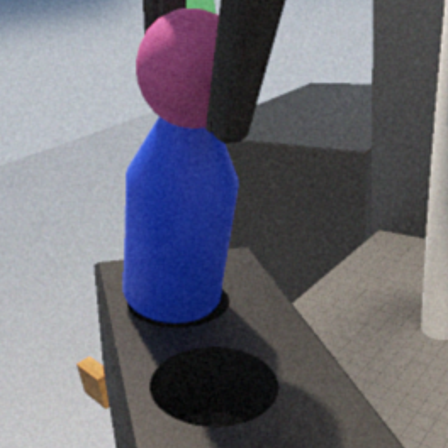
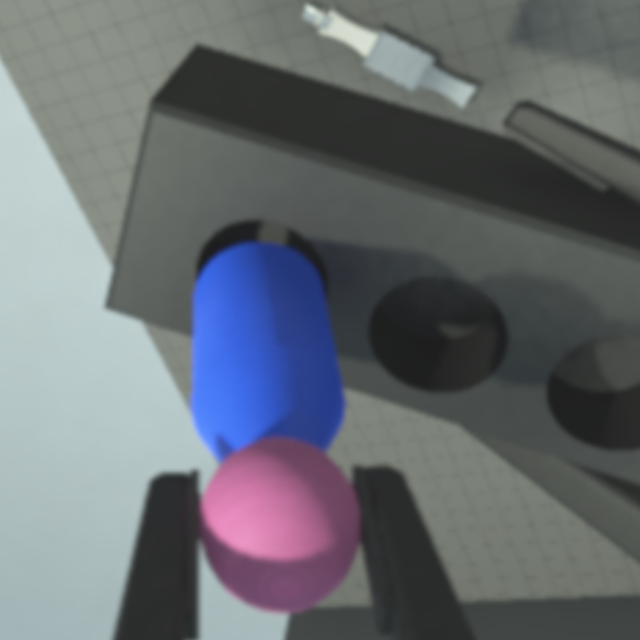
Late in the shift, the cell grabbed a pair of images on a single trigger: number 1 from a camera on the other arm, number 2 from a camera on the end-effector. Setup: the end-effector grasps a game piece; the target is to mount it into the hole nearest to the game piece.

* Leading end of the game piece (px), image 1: (172, 290)
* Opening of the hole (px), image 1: (178, 300)
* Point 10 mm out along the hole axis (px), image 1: (178, 269)
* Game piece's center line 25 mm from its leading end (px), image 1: (179, 216)
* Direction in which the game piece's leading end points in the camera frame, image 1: [-0.12, 0.78, 0.61]
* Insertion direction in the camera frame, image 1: [-0.02, 0.90, 0.44]
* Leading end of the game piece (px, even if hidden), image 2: (258, 297)
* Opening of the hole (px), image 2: (261, 279)
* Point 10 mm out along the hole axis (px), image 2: (253, 304)
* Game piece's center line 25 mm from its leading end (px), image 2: (265, 369)
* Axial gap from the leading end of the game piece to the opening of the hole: 3.9 mm
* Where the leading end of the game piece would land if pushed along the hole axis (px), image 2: (261, 287)
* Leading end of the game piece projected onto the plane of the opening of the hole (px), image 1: (172, 302)

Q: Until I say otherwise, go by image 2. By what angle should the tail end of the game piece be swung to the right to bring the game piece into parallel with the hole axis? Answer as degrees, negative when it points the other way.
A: -13

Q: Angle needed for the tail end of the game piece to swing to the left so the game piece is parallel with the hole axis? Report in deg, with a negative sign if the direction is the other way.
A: 13

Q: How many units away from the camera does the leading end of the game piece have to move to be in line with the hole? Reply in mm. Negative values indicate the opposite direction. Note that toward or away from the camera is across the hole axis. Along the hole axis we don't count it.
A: -1.9

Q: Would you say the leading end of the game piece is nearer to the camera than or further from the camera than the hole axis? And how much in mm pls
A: 1.9 mm further

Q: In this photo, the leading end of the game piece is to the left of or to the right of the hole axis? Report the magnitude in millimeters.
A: 0.7 mm right

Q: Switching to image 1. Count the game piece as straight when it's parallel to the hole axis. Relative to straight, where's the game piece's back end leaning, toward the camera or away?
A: It's leaning toward the camera.

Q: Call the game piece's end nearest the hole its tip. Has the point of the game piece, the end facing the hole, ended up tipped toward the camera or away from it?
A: Away from it
